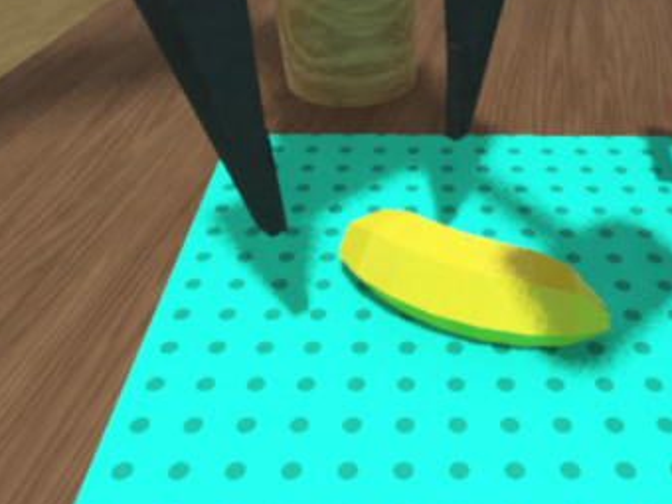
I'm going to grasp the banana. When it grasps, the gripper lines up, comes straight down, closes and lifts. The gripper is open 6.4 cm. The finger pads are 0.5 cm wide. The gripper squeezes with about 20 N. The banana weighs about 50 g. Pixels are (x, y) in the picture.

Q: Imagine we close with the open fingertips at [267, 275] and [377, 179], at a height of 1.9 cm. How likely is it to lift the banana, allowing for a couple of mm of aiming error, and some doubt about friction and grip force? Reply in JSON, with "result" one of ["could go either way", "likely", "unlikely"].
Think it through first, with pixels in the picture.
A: Way in: clear.
Between the pads: nothing. They close 0.5 cm to the side of it.
Answer: {"result": "unlikely"}
